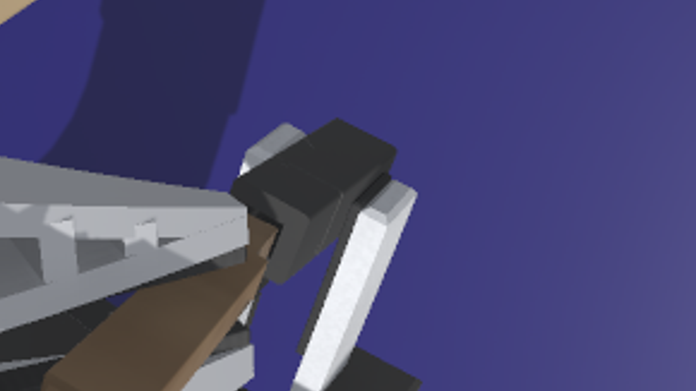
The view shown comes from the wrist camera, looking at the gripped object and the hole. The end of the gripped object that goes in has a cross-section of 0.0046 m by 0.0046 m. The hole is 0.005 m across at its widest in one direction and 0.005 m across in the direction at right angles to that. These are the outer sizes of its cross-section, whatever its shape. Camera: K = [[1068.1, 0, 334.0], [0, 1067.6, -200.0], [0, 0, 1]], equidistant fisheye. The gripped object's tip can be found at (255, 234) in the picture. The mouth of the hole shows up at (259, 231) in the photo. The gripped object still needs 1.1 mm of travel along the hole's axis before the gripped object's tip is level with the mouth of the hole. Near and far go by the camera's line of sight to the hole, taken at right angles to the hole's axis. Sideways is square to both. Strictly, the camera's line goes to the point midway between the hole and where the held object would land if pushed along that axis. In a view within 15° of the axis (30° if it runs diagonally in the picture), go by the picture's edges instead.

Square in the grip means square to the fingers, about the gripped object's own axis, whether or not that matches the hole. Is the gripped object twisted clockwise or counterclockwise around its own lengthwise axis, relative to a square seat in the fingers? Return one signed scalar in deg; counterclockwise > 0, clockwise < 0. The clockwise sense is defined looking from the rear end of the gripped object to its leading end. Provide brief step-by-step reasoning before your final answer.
Across its leading end, its midline runs from (237, 225) to (272, 243)
Square in the fingers, that would run from (236, 231) to (273, 237)
So it's rolled about 20° clockwise
=> -20

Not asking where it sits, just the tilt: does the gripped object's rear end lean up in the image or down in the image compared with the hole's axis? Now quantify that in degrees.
down, 7°

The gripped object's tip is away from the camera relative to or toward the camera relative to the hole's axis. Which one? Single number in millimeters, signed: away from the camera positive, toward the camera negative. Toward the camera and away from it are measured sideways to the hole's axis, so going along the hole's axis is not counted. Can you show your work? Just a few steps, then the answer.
Leading end at (255, 234), hole at (259, 231)
Gap along the axis ≈ 1.1 mm
Pushed straight in, it lands at (259, 231)
Its miss has a component of 0.6 px toward the camera
Scale that way ≈ 6.98 px/mm
Offset = 0.6 / 6.98 = 0.1 mm
=> -0.1

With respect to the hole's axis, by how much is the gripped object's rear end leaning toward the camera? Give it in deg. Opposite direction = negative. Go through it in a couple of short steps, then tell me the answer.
If it were straight, the gripped object would be seen about 35° from end-on
It's seen about 34° from end-on
Its rear end leans 35 - 34 = 1° toward the camera, so its leading end points away from the camera
=> 1
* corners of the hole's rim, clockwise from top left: (247, 204), (284, 225), (270, 259), (234, 238)
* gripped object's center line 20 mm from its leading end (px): (181, 315)
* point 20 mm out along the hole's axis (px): (167, 294)
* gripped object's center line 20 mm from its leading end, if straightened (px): (162, 298)
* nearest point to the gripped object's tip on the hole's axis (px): (254, 234)
